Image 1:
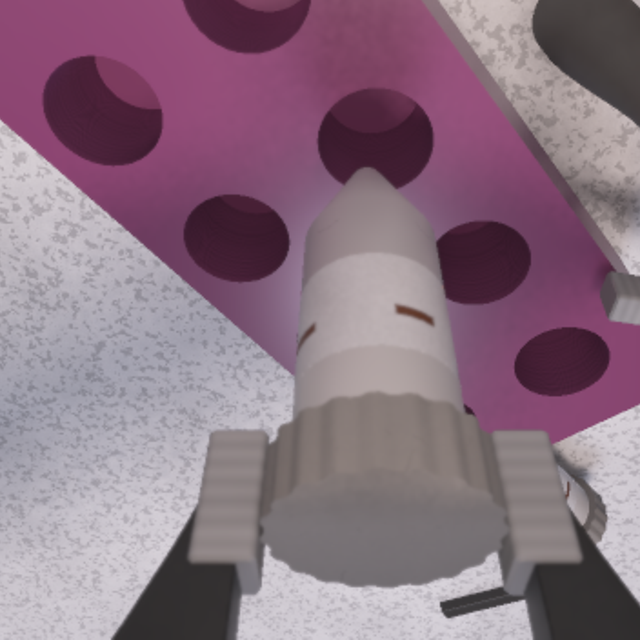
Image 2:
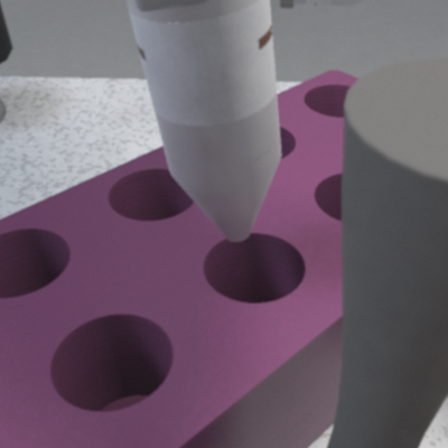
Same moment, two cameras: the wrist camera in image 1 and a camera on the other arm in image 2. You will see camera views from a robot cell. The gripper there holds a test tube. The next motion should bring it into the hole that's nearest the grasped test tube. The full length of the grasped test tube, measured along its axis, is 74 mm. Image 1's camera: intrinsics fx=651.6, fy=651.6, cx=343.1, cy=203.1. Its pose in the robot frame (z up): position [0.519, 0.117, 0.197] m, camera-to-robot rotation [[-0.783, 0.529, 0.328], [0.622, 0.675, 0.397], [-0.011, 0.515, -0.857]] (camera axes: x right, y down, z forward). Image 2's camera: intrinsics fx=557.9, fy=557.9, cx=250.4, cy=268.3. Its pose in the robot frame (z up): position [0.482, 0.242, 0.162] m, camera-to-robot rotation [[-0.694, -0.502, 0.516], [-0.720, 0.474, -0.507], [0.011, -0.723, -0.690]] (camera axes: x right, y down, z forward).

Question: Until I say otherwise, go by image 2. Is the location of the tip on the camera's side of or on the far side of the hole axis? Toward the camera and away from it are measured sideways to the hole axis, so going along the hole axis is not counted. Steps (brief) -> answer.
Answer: Image 2: tip at [237, 233], hole at [254, 265]
Image 1: tip at [366, 179], hole at [375, 143]
Let g be the gap along the axis, d the offset away from image 2's camera, and s the offset to the right in image 2
s ≈ -4.2 mm
In image 2 it looks 7.7 mm out along the axis: 0.73 g + 0.69 d + 0.01 s = 7.7
In image 1 it looks -2.4 mm across the axis (right is positive): -0.98 d + 0.18 s = -2.4
Solving: g = 9.0 mm, d = 1.7 mm
Final answer: far side
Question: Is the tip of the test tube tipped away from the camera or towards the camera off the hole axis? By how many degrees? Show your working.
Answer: If it were straight, the test tube would be seen about 50° from end-on
It's seen about 49° from end-on
Its tail end leans 50 - 49 = 1° towards the camera, so its tip points away from the camera
Final answer: 1 degree away
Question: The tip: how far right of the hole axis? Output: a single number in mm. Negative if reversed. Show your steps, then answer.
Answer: Tip at [237, 233], hole at [254, 265]
Gap along the axis ≈ 9.2 mm
Pushed straight in, it lands at [237, 261]
Its miss has a component of 16.9 px left
Scale that way ≈ 3.97 px/mm
Offset = 16.9 / 3.97 = 4.3 mm
Final answer: -4.3
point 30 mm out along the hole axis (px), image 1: [380, 214]
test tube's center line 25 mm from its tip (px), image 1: [370, 259]
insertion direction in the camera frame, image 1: [0.01, -0.51, 0.86]
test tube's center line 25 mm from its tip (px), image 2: [222, 144]
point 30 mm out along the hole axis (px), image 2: [256, 163]
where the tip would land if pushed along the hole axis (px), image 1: [365, 159]
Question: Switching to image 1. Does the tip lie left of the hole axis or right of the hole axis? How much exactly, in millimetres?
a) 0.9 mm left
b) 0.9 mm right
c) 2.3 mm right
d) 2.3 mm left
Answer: d
